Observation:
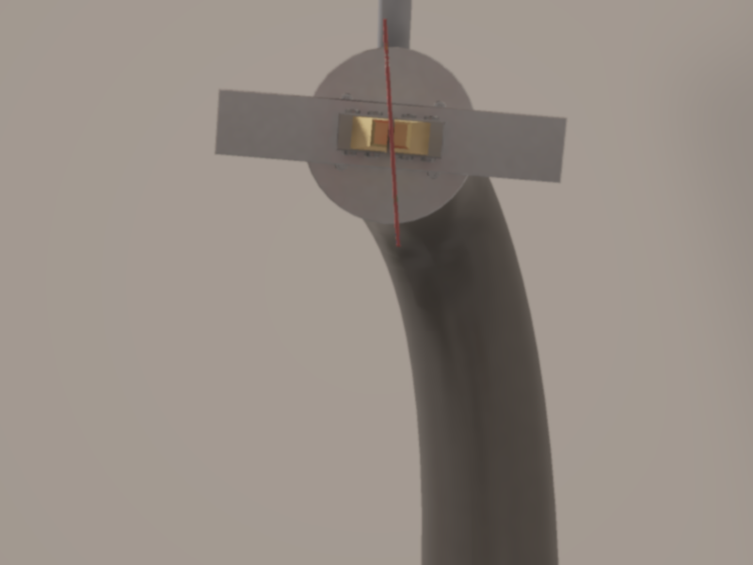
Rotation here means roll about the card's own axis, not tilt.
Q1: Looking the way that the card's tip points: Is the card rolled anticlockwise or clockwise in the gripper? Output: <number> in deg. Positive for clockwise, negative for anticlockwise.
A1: 8.3
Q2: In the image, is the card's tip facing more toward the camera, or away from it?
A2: toward
